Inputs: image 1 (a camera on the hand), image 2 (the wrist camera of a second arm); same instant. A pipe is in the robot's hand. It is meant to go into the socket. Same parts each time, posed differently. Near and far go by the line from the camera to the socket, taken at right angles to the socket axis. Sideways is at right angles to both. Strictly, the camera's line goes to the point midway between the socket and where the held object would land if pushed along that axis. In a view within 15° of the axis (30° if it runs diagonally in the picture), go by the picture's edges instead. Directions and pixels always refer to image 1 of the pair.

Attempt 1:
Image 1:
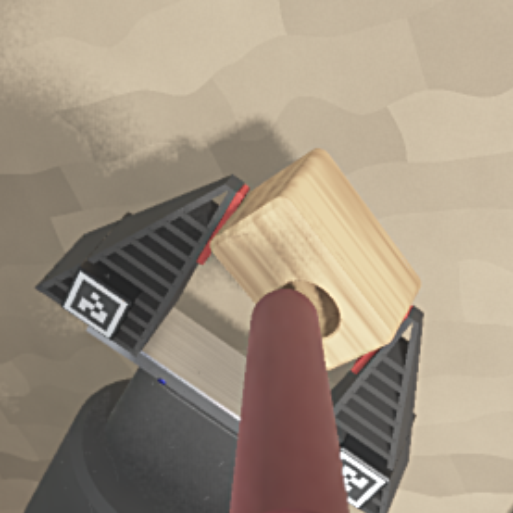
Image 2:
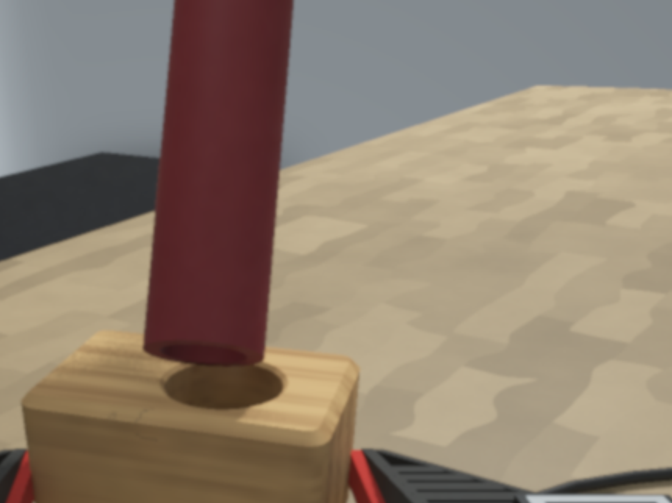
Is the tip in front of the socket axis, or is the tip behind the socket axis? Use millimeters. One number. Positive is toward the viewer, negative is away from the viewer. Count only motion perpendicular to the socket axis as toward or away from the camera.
-2.3
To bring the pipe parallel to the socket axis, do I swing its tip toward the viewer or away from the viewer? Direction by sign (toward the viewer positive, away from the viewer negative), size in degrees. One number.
34
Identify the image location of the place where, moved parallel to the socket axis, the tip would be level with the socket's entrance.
(292, 310)

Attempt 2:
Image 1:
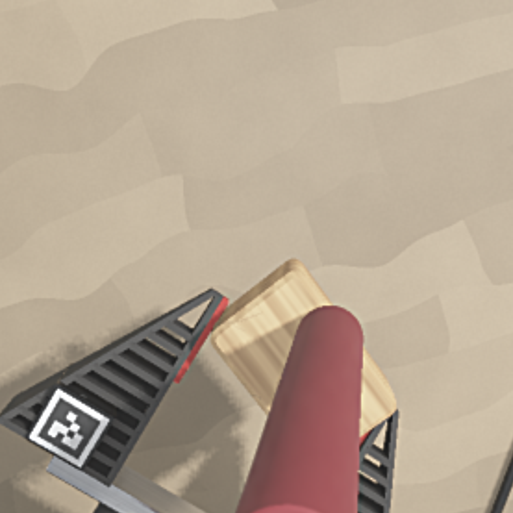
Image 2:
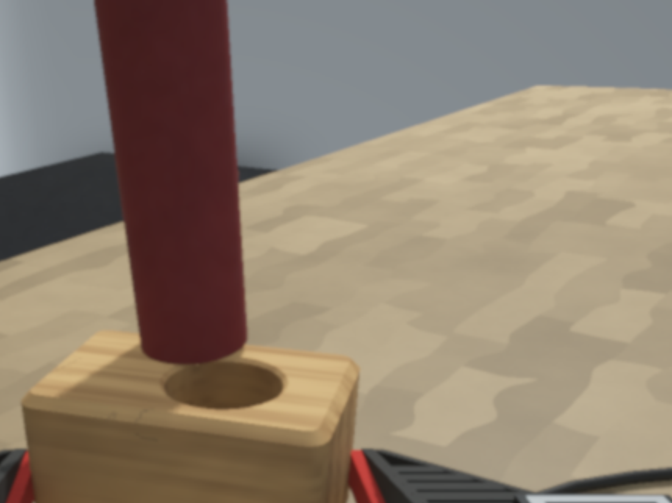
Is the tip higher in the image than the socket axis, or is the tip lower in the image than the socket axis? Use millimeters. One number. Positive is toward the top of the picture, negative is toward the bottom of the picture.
13.8
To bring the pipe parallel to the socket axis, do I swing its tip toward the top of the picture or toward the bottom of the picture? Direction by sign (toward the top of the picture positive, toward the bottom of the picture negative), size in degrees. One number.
0
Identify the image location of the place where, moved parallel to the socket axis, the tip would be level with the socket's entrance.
(329, 338)

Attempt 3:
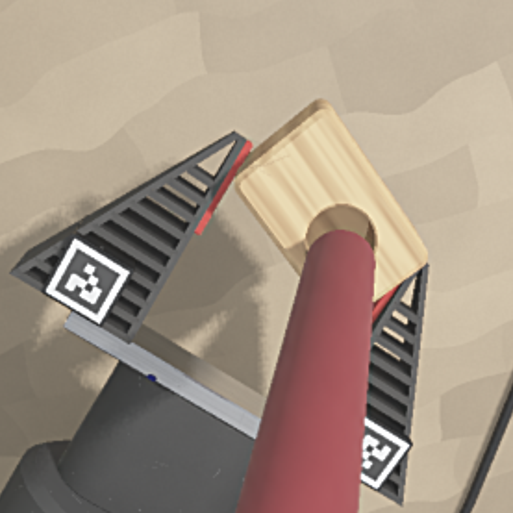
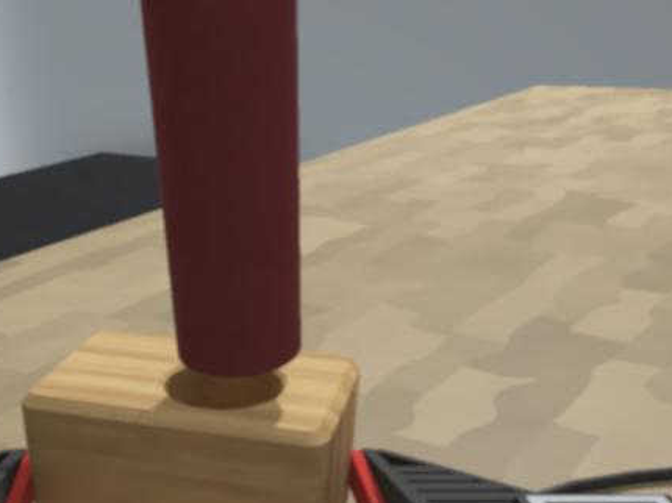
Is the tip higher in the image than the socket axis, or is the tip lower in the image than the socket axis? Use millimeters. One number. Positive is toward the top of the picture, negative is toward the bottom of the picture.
-3.9
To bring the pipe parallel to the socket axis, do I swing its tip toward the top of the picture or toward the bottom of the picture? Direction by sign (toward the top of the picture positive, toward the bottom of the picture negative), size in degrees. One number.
-2
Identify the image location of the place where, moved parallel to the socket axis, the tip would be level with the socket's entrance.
(338, 258)

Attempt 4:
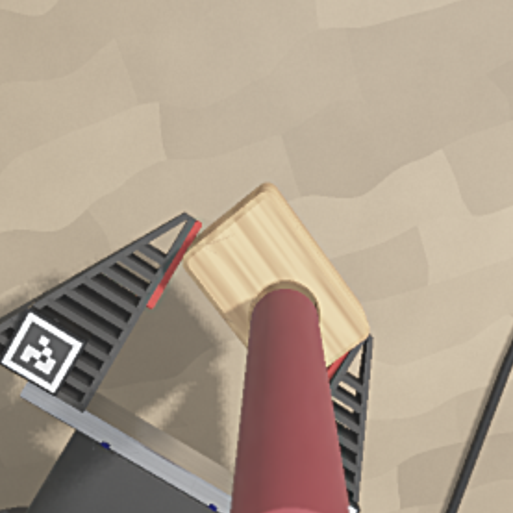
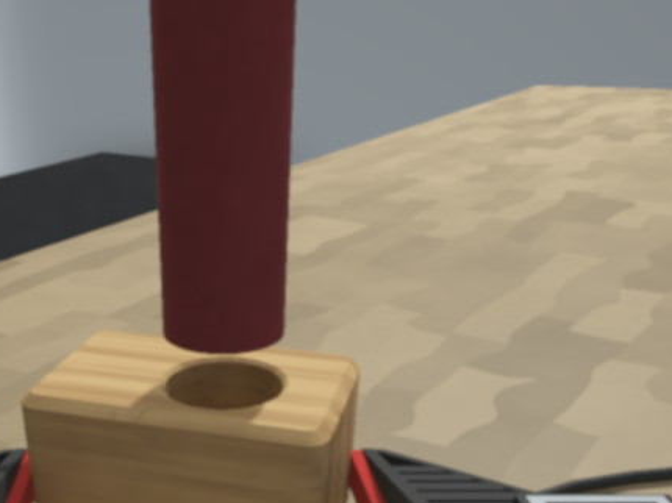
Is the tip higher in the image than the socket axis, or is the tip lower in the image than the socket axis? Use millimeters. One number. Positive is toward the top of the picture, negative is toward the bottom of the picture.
0.0
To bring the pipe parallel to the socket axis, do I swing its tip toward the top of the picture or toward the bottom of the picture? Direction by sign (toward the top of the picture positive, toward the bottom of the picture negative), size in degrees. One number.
0
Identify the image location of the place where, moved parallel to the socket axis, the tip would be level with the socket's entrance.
(284, 316)

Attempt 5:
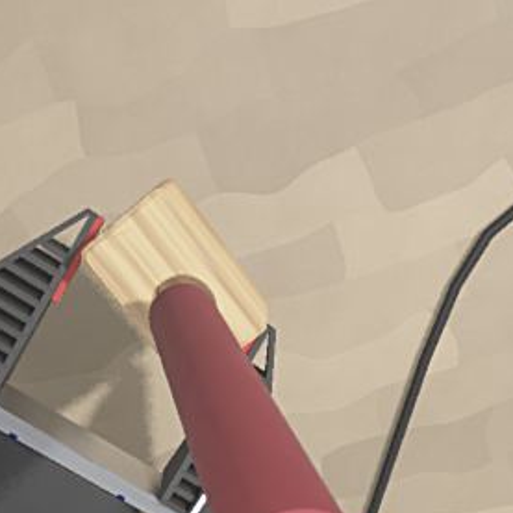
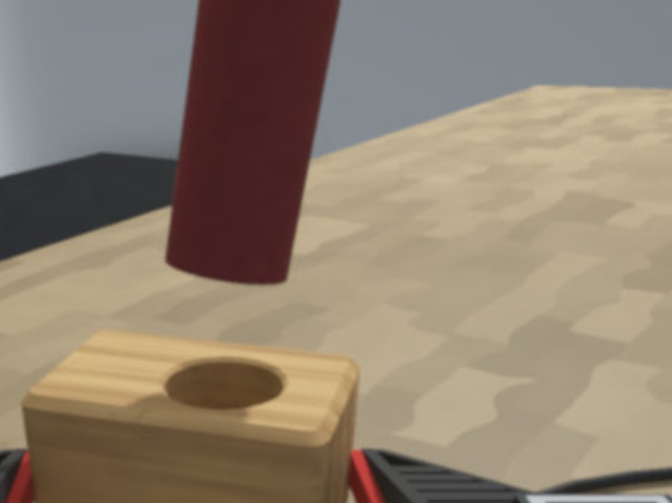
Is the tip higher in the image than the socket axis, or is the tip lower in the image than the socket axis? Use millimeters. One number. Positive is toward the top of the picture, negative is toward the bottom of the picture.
1.5
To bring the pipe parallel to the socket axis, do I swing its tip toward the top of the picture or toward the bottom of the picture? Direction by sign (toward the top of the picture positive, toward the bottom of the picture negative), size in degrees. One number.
-1
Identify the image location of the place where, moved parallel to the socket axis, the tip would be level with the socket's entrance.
(188, 304)
